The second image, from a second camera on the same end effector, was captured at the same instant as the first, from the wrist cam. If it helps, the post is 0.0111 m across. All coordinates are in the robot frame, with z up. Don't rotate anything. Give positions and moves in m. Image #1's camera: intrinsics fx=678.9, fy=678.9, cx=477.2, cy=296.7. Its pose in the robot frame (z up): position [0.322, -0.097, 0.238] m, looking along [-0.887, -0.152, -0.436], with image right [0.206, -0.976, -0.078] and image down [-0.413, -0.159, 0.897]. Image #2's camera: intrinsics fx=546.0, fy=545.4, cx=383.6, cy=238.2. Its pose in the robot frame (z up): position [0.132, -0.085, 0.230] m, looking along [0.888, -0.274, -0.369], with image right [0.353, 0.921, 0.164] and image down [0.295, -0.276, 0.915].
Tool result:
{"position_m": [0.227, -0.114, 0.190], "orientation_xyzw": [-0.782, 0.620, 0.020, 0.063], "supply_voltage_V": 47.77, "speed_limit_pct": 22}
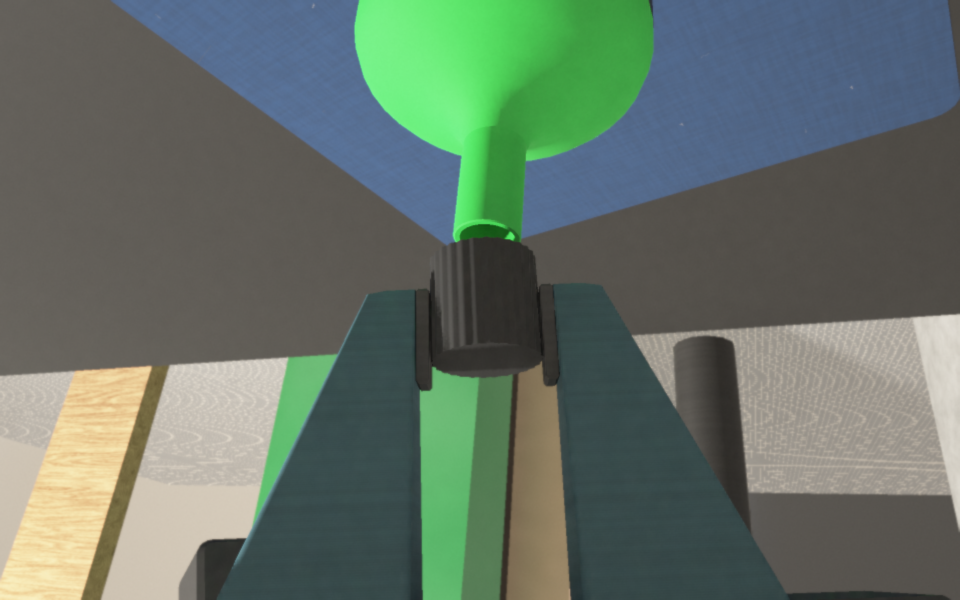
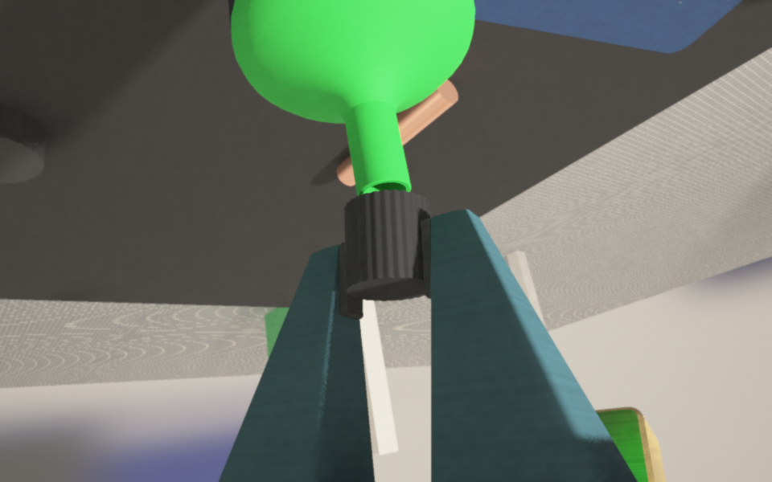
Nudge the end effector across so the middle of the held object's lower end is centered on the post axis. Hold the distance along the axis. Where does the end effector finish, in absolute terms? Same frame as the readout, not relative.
[0.228, -0.114, 0.190]
